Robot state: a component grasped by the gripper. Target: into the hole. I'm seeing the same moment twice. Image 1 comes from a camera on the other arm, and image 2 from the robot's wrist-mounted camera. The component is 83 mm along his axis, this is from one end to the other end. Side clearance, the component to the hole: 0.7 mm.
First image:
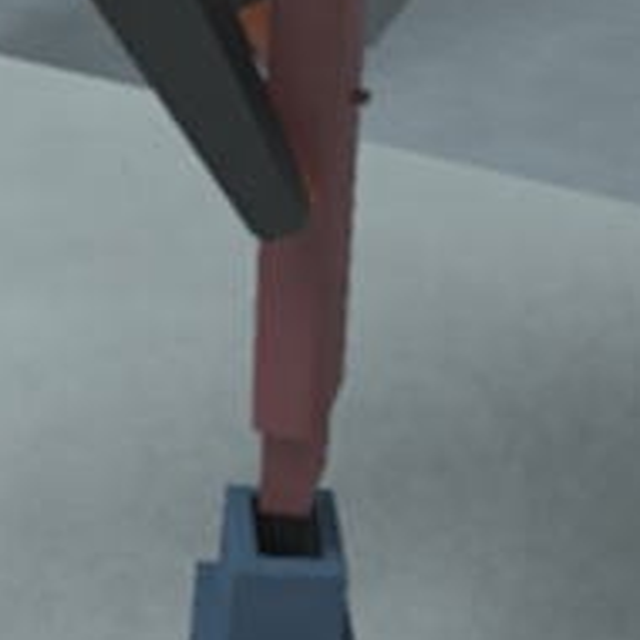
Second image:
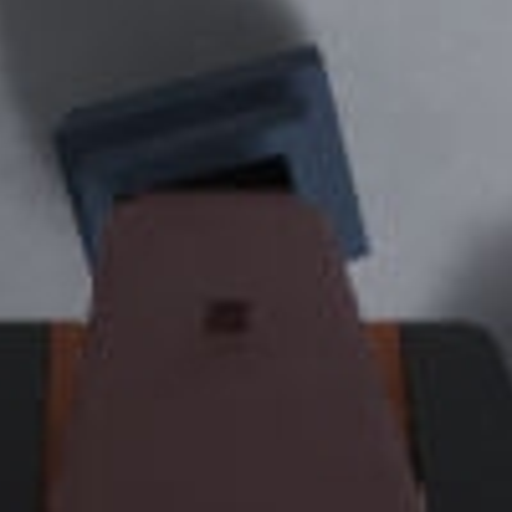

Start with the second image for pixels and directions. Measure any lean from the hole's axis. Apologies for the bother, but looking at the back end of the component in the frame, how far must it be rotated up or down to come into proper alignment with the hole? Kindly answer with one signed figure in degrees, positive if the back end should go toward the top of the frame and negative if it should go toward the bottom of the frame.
+3°
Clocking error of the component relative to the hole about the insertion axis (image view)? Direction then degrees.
CW 15 deg
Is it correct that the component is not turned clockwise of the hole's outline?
No
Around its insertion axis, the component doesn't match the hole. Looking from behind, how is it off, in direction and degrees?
Clockwise by 15°
